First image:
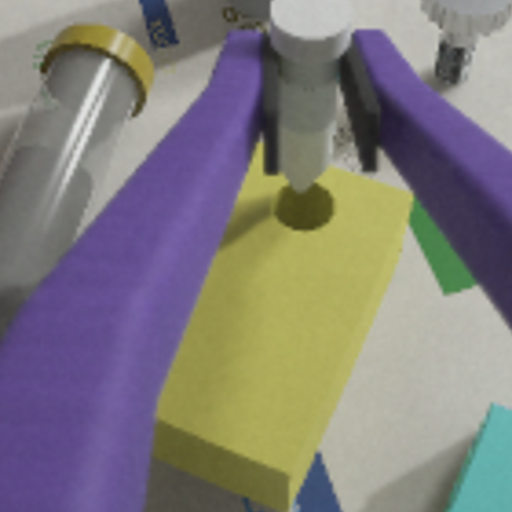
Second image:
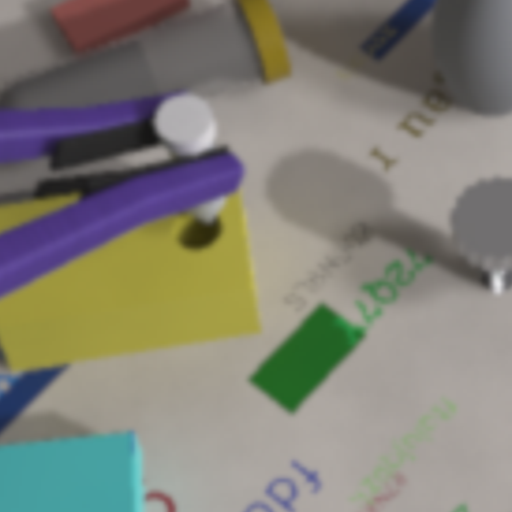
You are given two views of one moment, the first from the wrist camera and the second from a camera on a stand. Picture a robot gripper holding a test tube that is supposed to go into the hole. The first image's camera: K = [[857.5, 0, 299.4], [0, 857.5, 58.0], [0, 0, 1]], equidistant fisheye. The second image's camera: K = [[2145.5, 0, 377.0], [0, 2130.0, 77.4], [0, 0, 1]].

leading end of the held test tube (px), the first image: x=300, y=187
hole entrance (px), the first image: x=304, y=205
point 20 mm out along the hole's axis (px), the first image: x=307, y=140
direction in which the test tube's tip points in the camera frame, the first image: [-0.04, 0.71, 0.70]
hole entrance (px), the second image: x=197, y=228
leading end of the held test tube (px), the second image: x=207, y=217
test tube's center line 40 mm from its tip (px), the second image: x=187, y=134
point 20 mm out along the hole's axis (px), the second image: x=188, y=187
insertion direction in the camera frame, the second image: [0.04, 0.56, 0.83]
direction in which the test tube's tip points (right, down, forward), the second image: [0.05, 0.55, 0.84]
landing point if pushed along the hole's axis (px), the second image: x=208, y=219
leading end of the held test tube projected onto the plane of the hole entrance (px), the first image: x=300, y=191
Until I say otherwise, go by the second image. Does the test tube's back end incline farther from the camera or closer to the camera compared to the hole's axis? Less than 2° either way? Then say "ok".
ok
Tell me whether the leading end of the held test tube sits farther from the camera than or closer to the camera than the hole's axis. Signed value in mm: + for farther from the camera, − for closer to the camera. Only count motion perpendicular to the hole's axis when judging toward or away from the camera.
+1.8
